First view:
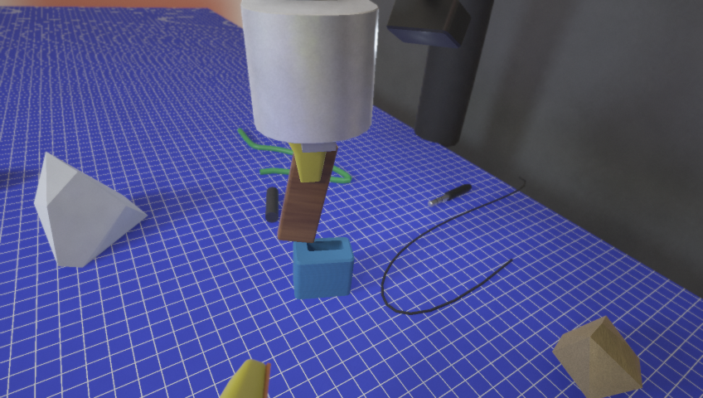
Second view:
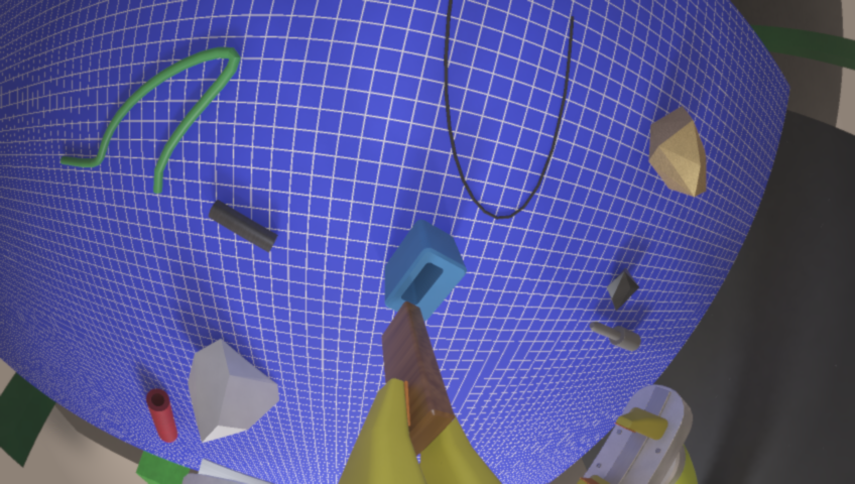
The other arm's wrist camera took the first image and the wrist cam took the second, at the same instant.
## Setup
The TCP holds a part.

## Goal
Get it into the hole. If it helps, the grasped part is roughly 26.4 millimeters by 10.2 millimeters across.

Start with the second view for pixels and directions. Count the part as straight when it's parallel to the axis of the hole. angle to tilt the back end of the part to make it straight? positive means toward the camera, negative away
-10°

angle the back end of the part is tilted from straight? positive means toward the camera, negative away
+10°

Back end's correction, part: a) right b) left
b

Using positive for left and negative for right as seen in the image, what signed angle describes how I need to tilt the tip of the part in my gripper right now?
-4°

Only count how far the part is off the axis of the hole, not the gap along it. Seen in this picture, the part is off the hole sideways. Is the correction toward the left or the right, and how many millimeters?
Toward the right, 13.7 mm

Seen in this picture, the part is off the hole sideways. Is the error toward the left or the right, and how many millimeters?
Toward the left, 13.7 mm

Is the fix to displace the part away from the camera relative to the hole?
No

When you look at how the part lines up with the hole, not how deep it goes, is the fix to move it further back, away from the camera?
No

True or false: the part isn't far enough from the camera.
False
